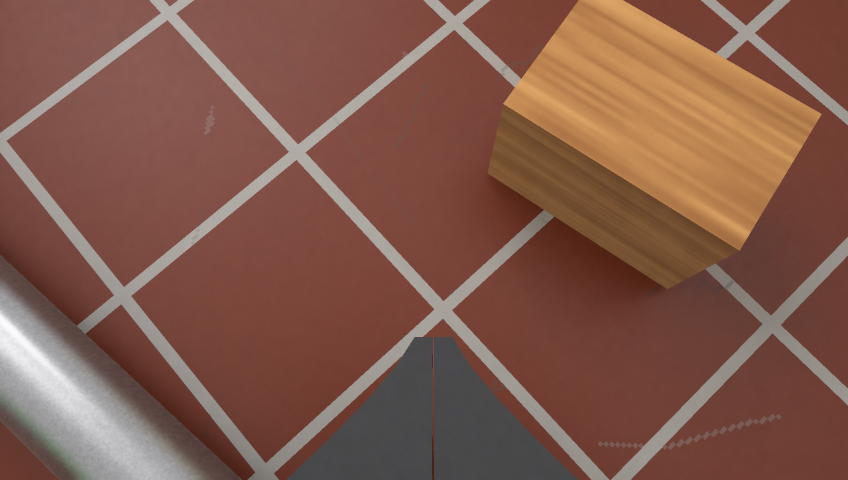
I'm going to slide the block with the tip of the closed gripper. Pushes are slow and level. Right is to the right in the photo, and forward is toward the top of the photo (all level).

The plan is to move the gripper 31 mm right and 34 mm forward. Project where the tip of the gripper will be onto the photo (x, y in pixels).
(615, 167)

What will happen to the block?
It slides along with almost no turn.
